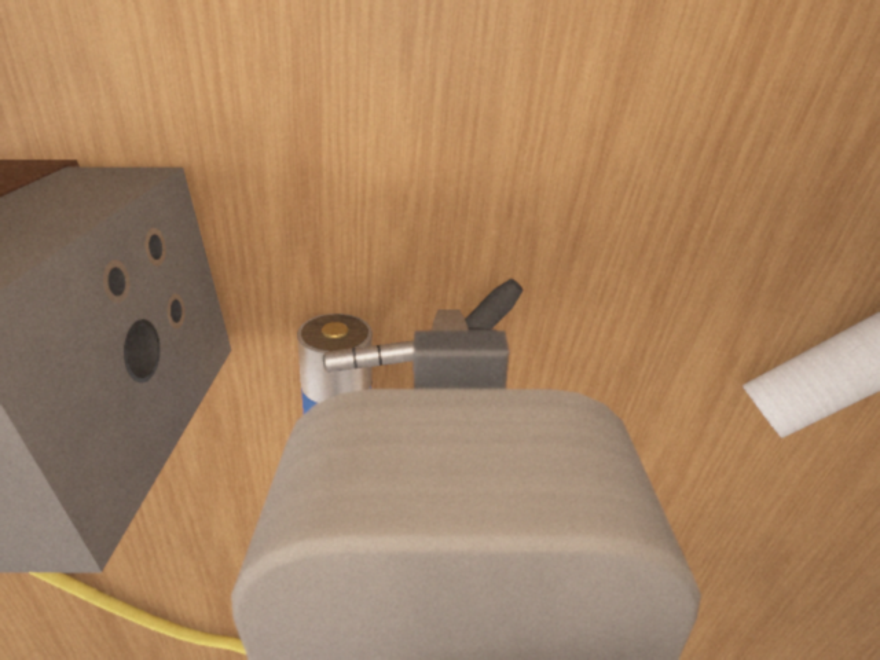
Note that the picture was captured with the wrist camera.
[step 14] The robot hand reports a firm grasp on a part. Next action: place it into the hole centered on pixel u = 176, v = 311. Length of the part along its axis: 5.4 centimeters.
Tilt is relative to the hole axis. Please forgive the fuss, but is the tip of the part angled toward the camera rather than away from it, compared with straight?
Yes

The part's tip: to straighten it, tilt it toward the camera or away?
Away, by 7°.

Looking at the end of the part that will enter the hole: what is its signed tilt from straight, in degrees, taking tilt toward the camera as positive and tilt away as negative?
7°

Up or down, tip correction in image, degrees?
Up 7°

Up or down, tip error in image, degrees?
Down 7°

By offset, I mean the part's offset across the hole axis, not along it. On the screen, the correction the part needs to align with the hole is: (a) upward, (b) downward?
(a) upward

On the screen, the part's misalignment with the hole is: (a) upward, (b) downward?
(b) downward

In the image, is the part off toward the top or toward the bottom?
Bottom

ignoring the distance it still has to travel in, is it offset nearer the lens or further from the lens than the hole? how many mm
further from the lens, 4 mm
